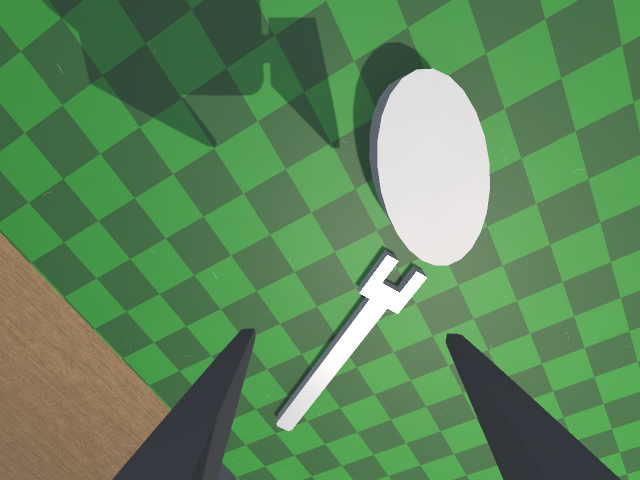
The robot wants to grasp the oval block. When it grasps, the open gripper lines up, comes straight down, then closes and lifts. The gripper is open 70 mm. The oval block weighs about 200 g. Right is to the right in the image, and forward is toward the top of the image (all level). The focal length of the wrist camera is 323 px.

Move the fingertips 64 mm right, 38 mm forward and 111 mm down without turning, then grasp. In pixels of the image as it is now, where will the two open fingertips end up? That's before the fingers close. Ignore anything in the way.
[386, 177] and [496, 178]

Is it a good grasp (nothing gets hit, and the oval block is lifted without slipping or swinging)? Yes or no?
No

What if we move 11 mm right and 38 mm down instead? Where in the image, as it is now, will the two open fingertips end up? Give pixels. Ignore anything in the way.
[295, 282] and [442, 285]

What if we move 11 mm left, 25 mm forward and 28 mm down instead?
[240, 242] and [406, 245]

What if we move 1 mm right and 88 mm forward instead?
[235, 62] and [496, 65]

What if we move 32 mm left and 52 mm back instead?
[189, 431] and [352, 436]

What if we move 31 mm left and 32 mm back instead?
[184, 396] and [356, 401]

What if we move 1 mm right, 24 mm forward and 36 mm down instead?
[270, 237] and [428, 239]

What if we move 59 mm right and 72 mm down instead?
[384, 255] and [508, 257]
